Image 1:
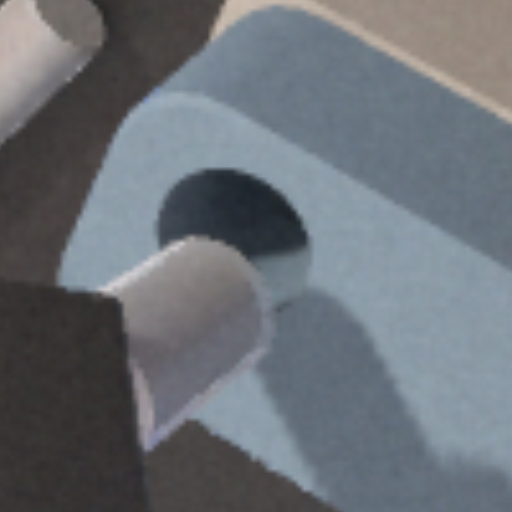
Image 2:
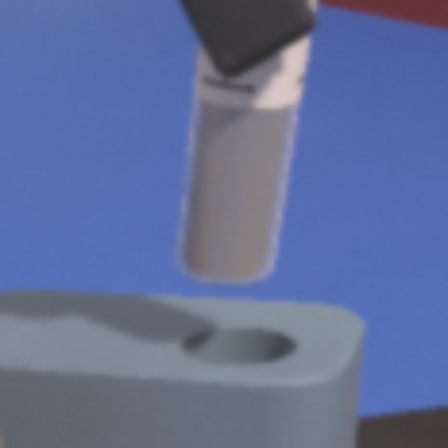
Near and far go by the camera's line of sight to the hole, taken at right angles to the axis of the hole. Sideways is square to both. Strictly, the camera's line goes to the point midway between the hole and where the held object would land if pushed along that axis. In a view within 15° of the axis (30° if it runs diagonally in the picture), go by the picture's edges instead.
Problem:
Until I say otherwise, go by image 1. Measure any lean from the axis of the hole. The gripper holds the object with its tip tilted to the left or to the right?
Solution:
The tip is tilted to the right.
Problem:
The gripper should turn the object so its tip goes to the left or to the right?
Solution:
So the tip goes to the left.
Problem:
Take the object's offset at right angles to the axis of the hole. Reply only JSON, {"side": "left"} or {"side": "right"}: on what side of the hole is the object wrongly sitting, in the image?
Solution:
{"side": "right"}
